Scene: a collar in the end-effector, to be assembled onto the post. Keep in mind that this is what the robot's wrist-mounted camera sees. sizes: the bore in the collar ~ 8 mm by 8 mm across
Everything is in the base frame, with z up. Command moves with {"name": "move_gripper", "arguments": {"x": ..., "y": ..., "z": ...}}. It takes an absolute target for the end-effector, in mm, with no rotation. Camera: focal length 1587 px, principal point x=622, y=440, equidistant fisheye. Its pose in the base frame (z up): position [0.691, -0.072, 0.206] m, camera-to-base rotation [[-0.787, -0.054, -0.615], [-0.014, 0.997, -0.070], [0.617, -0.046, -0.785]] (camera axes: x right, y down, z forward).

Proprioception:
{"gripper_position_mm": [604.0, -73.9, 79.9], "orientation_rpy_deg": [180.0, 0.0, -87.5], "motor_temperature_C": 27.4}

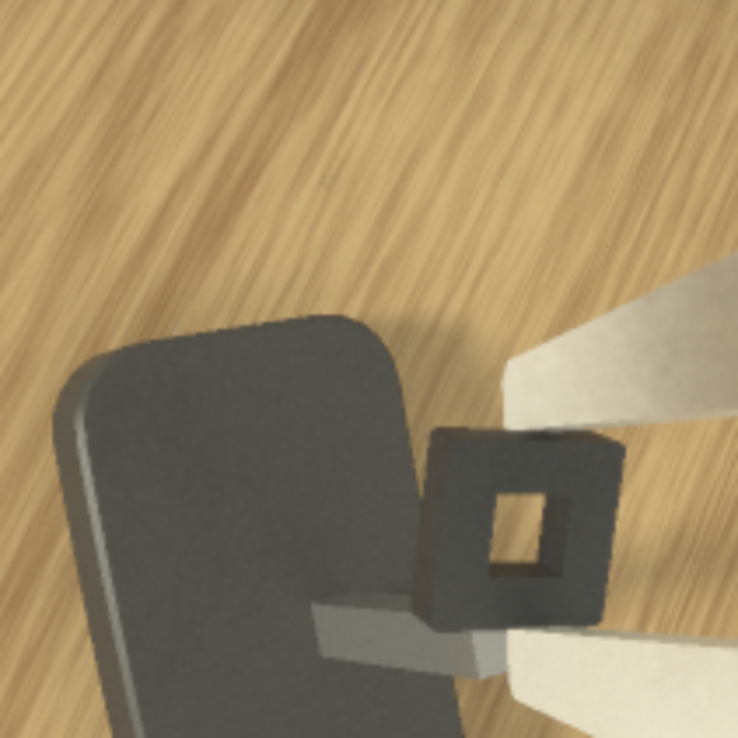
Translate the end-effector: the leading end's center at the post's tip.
{"name": "move_gripper", "arguments": {"x": 597.4, "y": -61.6, "z": 69.6}}
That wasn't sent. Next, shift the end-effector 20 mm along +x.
{"name": "move_gripper", "arguments": {"x": 624.0, "y": -73.9, "z": 79.9}}
